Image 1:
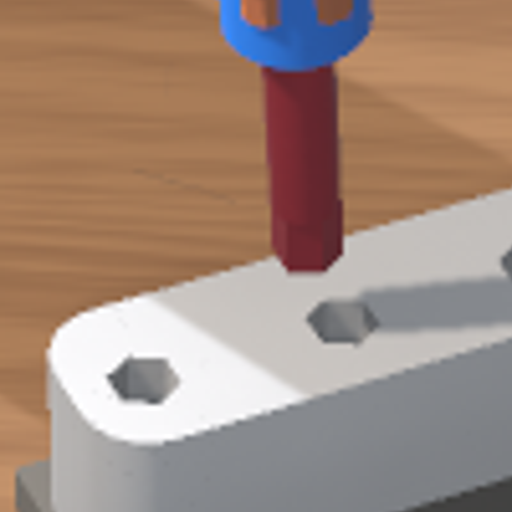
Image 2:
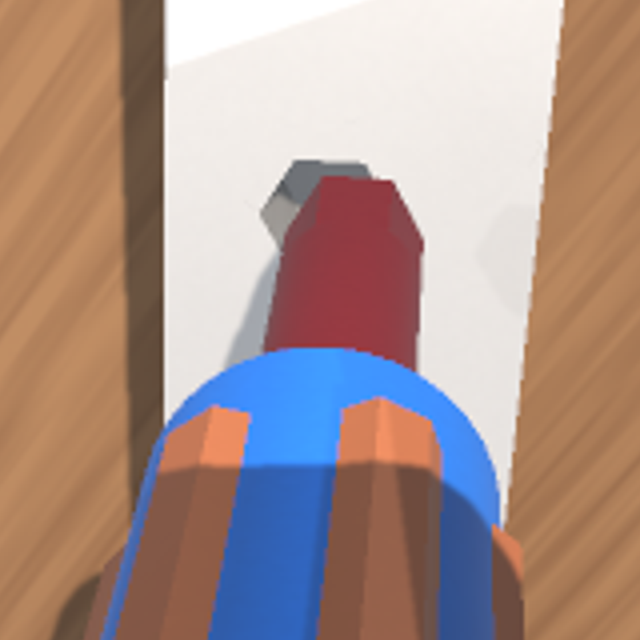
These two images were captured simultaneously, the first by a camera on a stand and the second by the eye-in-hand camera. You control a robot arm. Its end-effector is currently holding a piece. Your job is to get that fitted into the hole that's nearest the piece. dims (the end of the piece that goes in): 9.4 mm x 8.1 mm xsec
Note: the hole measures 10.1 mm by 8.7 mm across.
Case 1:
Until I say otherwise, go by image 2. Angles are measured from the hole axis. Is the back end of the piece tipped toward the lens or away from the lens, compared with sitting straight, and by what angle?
Toward the lens, 5.3°

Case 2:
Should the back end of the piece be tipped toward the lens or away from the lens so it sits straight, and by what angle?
Away from the lens, 5.3°

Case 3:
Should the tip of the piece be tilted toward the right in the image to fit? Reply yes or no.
no

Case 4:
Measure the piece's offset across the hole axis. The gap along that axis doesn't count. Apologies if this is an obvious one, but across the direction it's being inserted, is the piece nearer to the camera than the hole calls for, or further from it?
nearer

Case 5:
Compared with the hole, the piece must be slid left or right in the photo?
Left

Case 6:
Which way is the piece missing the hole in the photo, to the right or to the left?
It's missing it to the right.
